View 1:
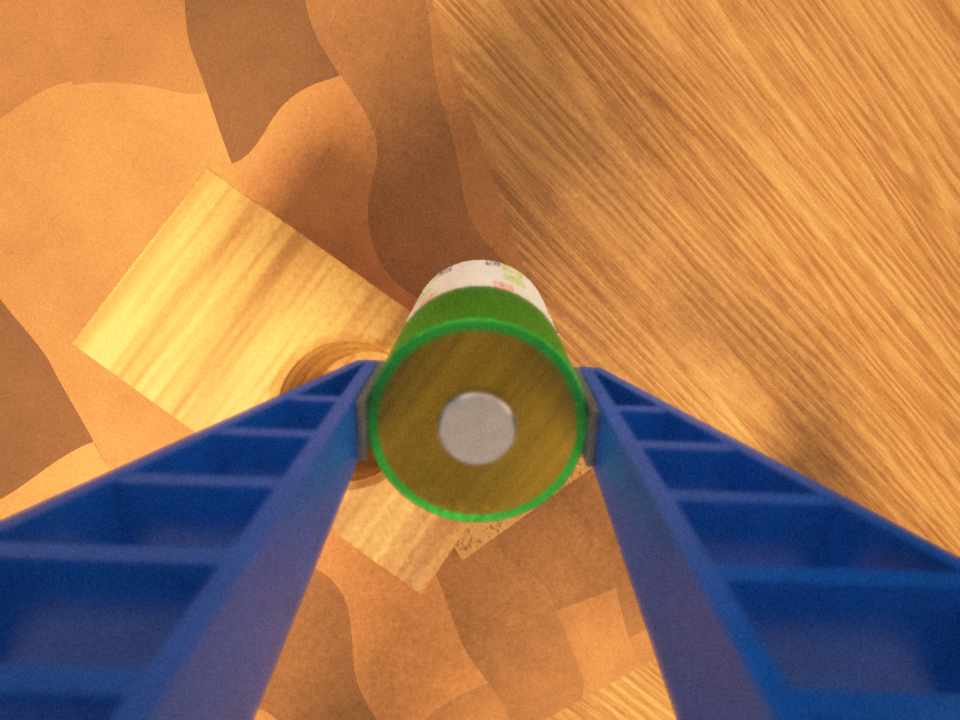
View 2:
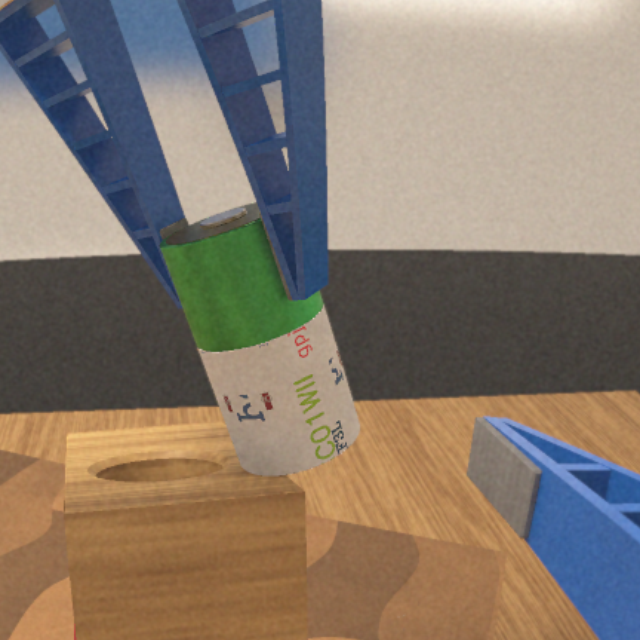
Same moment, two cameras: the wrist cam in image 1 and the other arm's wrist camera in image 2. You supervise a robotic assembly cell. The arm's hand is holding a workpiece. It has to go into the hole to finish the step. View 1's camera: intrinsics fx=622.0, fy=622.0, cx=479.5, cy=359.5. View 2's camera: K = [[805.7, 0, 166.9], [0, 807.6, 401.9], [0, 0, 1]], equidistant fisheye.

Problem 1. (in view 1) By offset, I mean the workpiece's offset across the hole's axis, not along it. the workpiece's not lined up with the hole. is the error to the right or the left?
to the right
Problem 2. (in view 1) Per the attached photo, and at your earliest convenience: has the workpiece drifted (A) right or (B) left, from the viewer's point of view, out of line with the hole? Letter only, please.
A
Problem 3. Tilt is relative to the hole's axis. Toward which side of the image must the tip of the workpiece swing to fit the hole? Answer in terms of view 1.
Left
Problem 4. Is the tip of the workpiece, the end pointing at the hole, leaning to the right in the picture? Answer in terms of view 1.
Yes
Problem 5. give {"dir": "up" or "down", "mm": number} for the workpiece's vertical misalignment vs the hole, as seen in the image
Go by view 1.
{"dir": "up", "mm": 20.1}
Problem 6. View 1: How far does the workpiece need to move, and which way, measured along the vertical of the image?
20.1 mm toward the bottom
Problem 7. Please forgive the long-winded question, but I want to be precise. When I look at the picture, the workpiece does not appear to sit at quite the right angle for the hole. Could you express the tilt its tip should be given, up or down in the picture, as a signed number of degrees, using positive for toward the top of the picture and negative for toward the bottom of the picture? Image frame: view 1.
-21°
